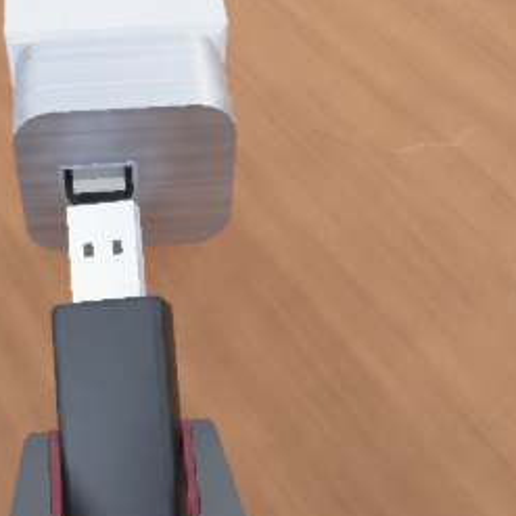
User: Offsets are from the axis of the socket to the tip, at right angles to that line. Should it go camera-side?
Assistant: Yes.
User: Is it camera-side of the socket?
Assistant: No.
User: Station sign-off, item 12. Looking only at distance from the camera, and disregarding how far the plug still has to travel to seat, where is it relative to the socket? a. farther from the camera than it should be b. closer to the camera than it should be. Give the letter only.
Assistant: a
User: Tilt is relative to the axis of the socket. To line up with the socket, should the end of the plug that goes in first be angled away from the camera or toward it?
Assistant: away
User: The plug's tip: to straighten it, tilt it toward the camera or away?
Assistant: Away, by 31°.
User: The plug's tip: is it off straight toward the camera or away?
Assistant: Toward, by 31°.
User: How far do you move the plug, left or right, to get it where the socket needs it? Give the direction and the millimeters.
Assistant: 0.6 mm left
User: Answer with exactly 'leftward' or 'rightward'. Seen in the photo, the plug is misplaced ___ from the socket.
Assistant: rightward
